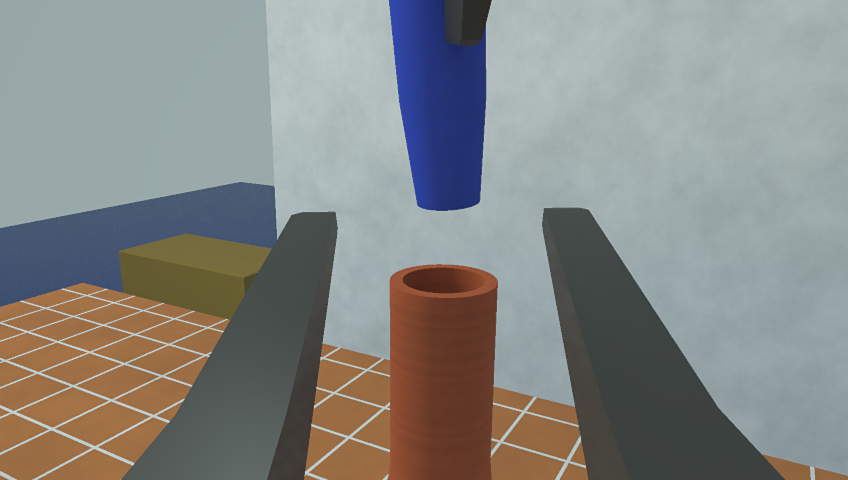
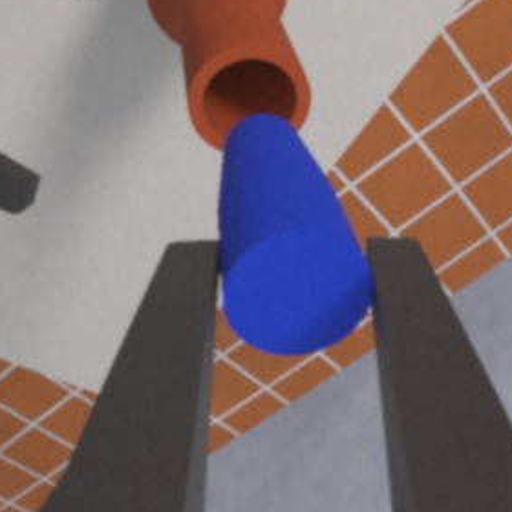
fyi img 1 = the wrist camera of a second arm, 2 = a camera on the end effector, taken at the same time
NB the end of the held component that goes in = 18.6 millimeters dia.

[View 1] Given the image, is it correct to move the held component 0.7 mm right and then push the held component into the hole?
No. That move goes the wrong way. Tilt the held component's rear end 4 degrees right and 4 degrees away from the camera, pivoting on its tip. Shift the held component 0.7 mm left. Then guide it straight in.
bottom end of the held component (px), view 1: (448, 202)
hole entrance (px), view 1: (443, 279)
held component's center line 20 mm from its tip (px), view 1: (443, 111)
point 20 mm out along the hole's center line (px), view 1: (445, 194)
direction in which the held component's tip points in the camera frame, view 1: [0.07, 0.95, 0.31]
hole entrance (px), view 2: (249, 102)
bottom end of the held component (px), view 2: (262, 150)
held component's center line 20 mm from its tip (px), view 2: (275, 203)
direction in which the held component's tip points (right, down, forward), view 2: [-0.12, -0.55, 0.83]
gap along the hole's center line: 18.1 mm
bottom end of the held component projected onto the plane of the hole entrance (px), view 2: (250, 106)
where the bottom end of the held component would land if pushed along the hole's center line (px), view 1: (446, 279)
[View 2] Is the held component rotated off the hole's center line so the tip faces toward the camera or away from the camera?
away
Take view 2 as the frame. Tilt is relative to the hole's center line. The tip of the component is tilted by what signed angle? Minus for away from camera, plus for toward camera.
-6°
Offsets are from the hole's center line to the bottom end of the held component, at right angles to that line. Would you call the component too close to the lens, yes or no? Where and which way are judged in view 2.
No
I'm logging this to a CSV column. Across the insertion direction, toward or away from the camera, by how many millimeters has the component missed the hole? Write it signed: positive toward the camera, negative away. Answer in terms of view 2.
-0.8
